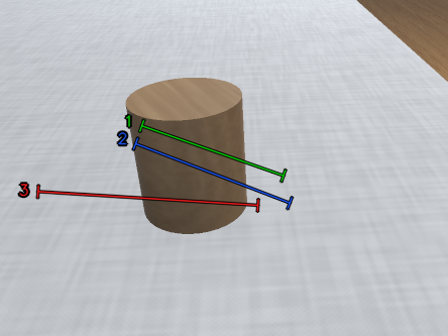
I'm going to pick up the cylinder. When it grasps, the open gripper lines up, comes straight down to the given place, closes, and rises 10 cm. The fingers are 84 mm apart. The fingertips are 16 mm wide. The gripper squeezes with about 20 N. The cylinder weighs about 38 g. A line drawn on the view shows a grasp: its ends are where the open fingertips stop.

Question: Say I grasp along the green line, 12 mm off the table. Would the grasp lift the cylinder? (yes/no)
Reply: no
